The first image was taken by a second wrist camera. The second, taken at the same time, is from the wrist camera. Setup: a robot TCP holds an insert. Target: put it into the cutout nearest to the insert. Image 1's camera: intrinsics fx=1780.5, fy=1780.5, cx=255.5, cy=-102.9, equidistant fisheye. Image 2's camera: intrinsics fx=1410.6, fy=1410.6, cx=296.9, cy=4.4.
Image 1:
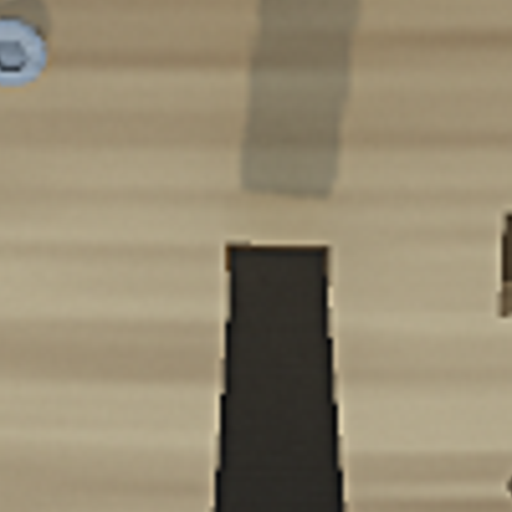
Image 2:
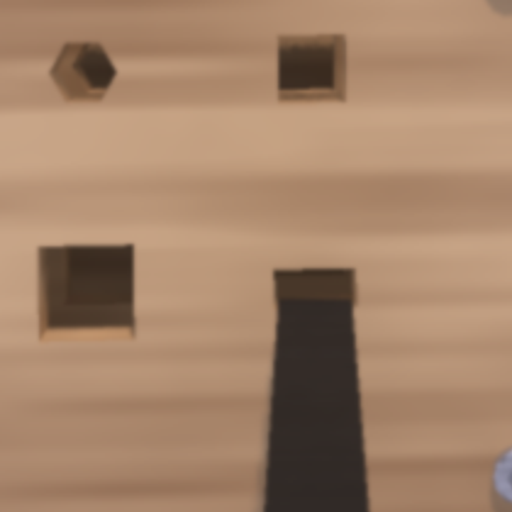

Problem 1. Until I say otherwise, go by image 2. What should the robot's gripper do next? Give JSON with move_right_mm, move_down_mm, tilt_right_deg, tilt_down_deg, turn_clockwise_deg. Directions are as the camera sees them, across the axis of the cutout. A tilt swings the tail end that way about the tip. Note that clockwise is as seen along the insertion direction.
{"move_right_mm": 0.1, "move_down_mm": -1.6, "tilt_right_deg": 2, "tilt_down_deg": -9, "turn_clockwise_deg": 0}
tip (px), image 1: (278, 266)
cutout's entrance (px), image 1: (277, 266)
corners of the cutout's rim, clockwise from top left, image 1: (225, 244), (329, 244), (329, 287), (226, 287)
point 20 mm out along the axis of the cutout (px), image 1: (267, 401)
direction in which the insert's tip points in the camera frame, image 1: [0.01, -0.15, 0.99]
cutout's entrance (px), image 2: (315, 288)
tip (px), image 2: (315, 311)
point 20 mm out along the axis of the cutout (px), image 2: (324, 334)
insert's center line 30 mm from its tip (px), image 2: (316, 453)
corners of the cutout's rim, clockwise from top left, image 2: (273, 269), (356, 267), (356, 307), (274, 309)
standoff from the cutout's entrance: 3.1 mm
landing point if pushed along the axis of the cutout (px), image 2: (313, 304)
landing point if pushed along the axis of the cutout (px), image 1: (279, 248)
